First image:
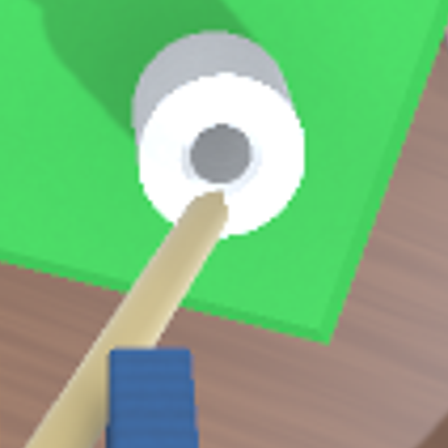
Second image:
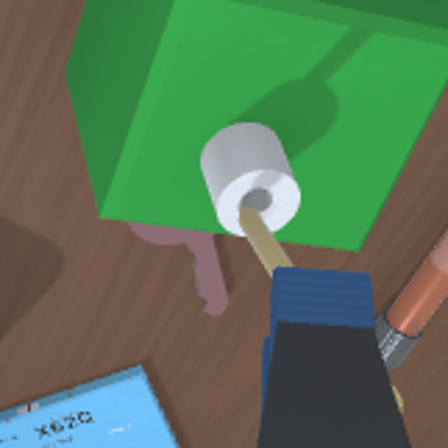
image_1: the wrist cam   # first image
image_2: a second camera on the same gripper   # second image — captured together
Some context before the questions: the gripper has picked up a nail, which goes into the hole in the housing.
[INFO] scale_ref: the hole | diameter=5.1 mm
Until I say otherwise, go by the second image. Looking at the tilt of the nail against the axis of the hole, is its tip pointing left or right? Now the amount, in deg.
Left, 6.3 deg

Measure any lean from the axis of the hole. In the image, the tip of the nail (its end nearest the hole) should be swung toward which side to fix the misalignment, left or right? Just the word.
right

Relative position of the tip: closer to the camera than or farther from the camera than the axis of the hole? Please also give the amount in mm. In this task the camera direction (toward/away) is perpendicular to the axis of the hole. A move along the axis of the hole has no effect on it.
Closer, 1.0 mm

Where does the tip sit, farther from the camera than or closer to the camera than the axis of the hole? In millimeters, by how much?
Closer, 1.0 mm

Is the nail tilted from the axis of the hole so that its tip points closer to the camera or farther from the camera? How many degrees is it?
Farther, 15.3 deg

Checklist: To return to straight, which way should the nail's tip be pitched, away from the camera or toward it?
The tip should be pitched 15.3° toward the camera.

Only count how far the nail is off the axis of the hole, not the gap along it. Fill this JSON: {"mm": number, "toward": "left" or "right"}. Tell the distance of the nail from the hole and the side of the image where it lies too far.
{"mm": 2.8, "toward": "left"}

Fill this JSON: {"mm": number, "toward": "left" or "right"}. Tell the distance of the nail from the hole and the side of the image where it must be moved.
{"mm": 2.8, "toward": "right"}

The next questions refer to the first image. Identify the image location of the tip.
(221, 193)

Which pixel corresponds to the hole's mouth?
(221, 157)

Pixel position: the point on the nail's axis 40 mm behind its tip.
(92, 394)

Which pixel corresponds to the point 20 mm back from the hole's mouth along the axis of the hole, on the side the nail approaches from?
(242, 250)

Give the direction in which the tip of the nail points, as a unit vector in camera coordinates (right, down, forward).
[0.28, -0.46, 0.84]

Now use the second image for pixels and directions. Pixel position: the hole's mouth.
(258, 204)

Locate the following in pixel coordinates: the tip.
(240, 206)

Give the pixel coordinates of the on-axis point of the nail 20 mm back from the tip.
(275, 260)

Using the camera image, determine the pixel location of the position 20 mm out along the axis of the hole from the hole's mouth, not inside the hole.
(289, 289)

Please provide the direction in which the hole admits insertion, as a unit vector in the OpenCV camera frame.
[-0.23, -0.72, 0.65]

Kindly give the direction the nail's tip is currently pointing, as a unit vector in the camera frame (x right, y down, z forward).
[-0.26, -0.49, 0.83]

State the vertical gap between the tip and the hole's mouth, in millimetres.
0.2 mm

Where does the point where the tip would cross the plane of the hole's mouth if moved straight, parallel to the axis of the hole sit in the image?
(240, 205)

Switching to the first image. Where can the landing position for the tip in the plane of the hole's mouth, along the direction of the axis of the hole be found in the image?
(220, 192)

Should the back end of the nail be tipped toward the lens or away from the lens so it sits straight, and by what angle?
Away from the lens, 4.9°

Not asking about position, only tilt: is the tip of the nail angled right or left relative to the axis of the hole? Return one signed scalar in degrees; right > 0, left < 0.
15.8
